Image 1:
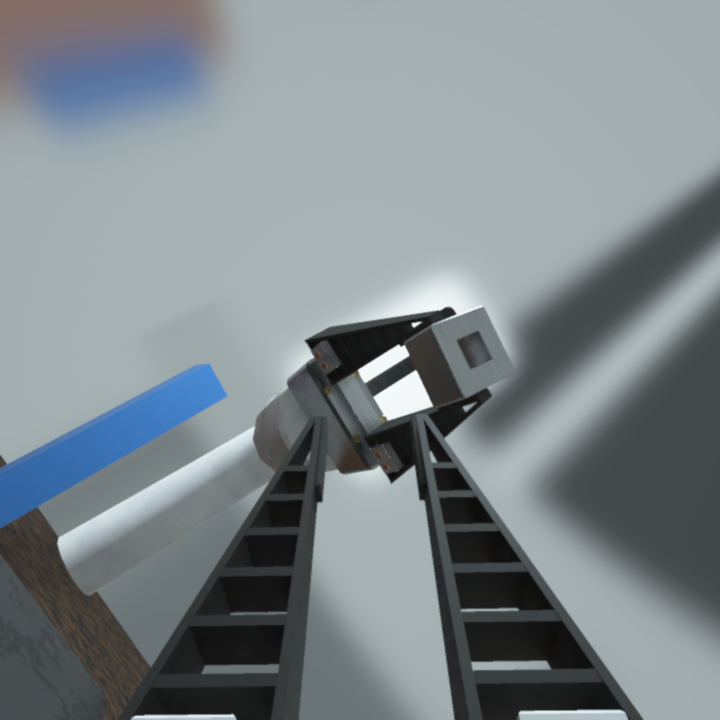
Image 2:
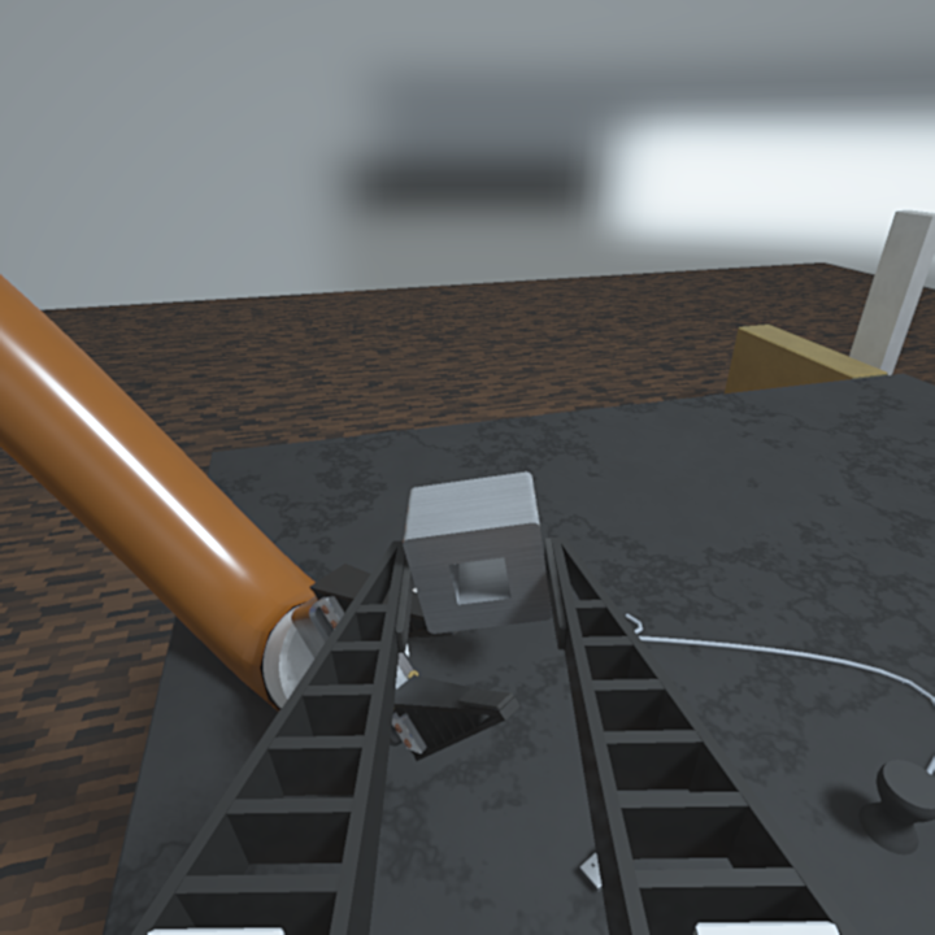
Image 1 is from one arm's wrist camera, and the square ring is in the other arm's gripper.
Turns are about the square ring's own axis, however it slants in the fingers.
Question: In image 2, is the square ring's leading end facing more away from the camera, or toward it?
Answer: Away

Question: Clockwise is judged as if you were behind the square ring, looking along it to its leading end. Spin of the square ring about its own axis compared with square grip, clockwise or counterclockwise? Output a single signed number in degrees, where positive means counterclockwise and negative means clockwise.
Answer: 8
